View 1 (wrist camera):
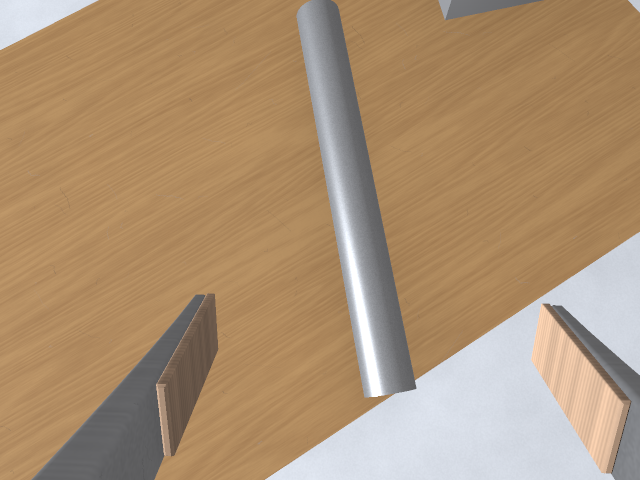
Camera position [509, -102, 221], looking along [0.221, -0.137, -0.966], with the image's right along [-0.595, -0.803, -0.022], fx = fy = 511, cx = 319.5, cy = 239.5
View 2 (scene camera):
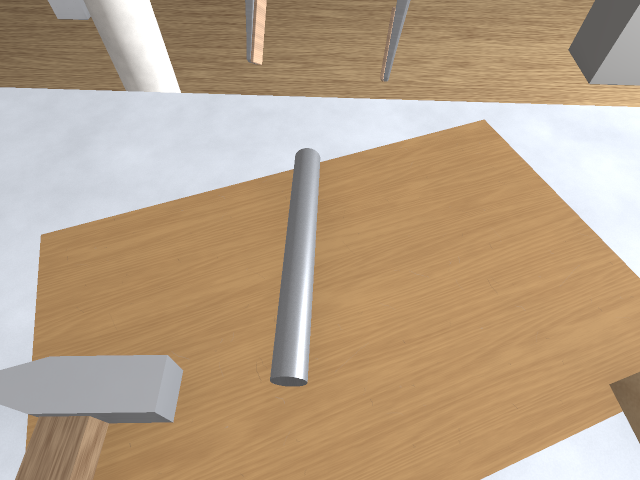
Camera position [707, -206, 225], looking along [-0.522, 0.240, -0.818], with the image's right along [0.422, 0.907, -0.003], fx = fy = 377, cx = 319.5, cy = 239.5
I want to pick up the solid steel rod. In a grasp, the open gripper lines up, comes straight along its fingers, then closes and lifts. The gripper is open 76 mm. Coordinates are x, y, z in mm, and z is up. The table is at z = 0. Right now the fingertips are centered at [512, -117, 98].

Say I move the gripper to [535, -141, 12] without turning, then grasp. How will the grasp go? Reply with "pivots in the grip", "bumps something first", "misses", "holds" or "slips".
pivots in the grip

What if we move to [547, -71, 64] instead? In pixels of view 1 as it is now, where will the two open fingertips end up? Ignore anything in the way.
[54, 332] and [300, 341]

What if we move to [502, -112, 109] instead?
[210, 370] and [571, 383]
